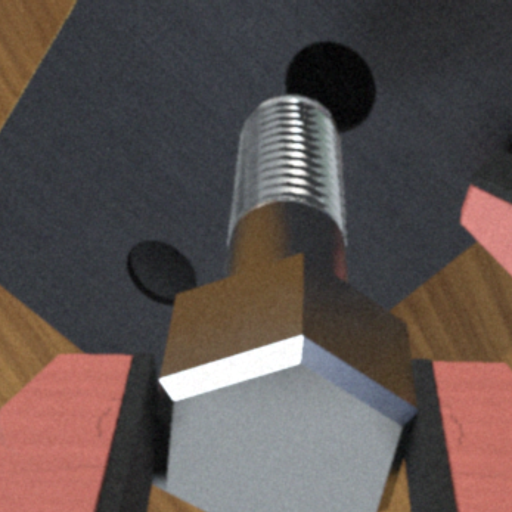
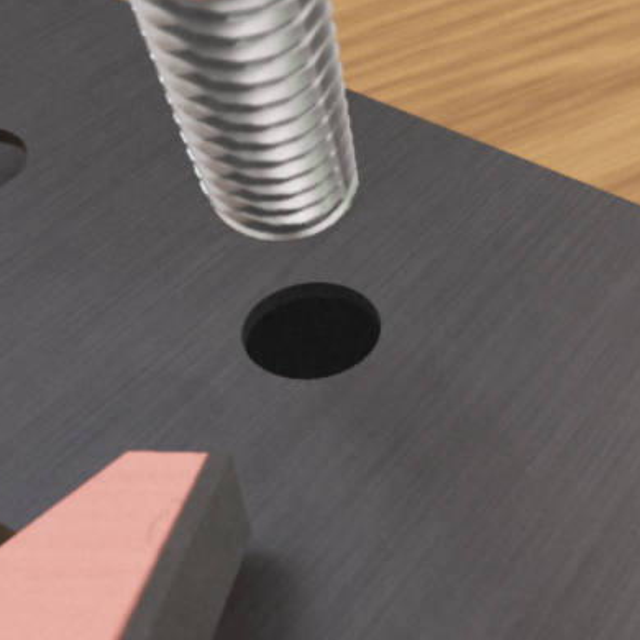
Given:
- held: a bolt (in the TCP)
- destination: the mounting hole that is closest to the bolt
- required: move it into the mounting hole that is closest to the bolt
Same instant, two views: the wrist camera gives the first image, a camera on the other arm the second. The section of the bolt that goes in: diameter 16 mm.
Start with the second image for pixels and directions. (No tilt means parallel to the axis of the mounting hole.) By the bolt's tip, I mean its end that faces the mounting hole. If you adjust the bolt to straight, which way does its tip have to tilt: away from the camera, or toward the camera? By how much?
Toward the camera, 17 degrees
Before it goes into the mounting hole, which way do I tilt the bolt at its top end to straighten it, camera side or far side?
Far side
